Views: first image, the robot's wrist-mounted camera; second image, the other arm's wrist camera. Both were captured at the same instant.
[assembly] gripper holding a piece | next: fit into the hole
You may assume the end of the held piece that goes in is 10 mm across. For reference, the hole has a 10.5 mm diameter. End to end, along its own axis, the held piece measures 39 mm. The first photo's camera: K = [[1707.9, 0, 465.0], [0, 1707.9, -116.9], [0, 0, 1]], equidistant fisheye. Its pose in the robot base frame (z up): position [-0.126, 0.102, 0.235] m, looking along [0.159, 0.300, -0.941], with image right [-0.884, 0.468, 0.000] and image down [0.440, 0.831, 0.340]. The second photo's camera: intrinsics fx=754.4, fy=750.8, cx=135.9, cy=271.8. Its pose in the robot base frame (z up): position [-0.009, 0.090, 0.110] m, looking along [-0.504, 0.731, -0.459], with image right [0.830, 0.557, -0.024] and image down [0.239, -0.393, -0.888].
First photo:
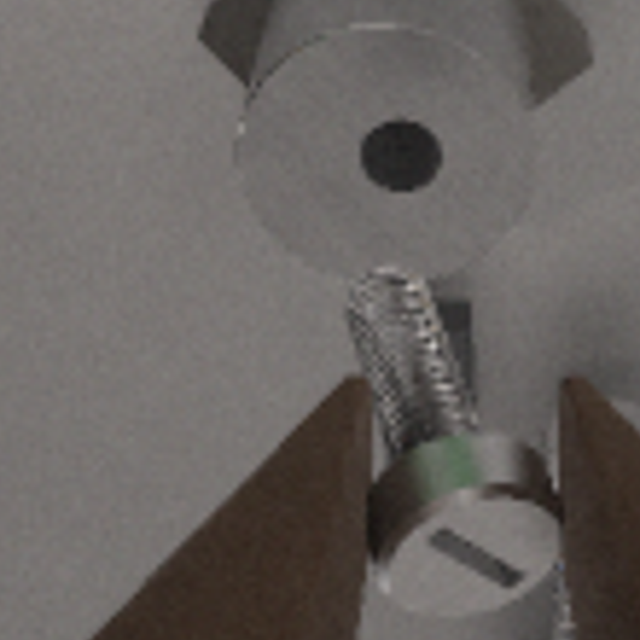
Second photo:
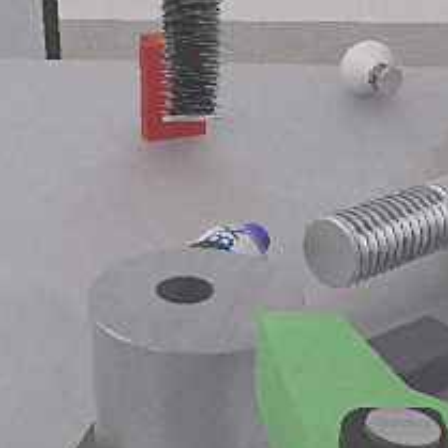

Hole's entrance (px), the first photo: (401, 156)
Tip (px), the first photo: (384, 297)
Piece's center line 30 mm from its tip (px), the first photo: (451, 489)
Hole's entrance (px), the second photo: (184, 289)
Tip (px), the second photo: (192, 120)
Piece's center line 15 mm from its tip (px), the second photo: (191, 22)
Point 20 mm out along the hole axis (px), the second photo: (185, 185)
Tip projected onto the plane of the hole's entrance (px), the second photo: (191, 290)
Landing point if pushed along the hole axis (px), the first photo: (394, 162)

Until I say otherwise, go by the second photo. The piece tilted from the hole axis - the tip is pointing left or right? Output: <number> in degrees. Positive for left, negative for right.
-1.5

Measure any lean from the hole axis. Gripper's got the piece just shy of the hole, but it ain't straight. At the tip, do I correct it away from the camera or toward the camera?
Away

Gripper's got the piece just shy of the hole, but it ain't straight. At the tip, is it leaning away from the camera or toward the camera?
Toward

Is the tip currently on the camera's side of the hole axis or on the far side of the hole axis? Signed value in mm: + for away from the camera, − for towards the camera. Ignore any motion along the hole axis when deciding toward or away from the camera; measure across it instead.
-0.3
